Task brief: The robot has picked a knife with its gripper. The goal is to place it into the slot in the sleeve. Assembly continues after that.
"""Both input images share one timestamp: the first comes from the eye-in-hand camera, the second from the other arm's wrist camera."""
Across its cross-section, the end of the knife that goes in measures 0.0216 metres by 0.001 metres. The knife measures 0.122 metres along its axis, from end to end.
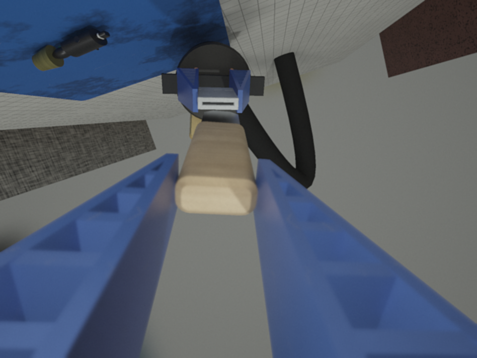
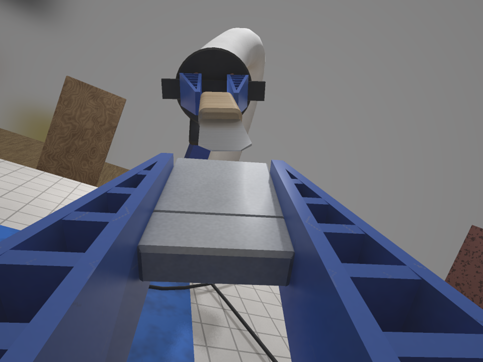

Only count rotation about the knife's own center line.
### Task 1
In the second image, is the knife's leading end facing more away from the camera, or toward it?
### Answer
Toward
